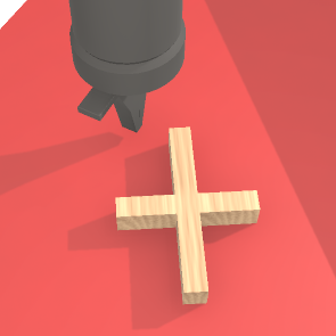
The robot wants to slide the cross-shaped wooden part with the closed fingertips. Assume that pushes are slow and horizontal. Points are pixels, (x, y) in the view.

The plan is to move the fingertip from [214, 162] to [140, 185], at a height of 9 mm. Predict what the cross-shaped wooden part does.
It slides, and turns counterclockwise by about 40° (seen from above).
